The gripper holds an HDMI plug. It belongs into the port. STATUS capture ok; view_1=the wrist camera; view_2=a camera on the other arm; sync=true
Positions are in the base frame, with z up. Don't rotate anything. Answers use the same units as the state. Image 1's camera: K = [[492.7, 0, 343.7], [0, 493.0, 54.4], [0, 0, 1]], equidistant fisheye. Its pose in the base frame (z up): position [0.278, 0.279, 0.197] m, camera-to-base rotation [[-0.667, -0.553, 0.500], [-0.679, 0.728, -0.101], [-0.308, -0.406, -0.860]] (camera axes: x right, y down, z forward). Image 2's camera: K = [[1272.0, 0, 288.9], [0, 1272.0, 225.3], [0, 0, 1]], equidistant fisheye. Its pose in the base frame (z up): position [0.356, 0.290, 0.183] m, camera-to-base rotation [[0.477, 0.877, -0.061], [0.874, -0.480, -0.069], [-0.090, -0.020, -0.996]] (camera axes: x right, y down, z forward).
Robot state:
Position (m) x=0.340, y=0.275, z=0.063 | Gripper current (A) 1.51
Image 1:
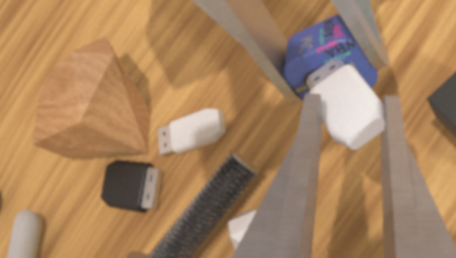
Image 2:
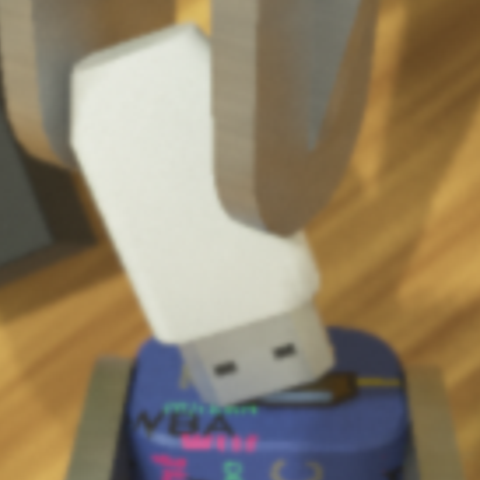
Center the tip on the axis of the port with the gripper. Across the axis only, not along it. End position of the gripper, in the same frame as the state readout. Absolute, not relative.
x=0.339, y=0.276, z=0.060
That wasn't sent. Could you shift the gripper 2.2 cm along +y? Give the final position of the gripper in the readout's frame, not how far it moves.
x=0.340, y=0.297, z=0.063
